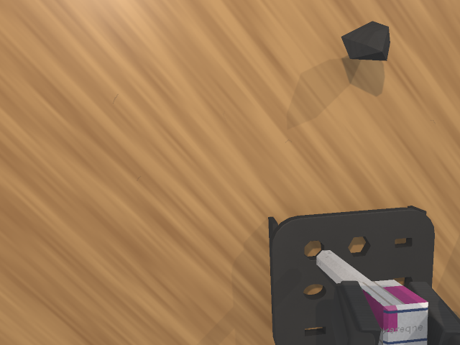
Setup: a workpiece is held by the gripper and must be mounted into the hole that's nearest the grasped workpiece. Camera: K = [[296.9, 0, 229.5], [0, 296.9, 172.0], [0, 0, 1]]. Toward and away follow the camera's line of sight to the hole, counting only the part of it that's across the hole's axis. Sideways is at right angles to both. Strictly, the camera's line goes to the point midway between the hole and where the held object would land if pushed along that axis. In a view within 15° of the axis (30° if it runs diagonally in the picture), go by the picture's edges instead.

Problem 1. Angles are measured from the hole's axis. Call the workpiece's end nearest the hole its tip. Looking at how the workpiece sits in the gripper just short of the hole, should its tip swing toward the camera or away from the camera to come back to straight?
Its tip should swing 2° toward the camera.

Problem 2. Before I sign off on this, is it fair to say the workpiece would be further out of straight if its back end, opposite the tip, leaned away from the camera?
No

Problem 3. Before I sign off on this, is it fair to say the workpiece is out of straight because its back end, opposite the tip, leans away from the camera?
No

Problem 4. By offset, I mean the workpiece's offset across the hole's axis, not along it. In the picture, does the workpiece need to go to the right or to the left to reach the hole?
It needs to go to the left.

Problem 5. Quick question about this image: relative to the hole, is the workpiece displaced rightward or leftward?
It's displaced rightward.

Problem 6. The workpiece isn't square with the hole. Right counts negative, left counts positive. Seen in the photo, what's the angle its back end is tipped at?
-5°
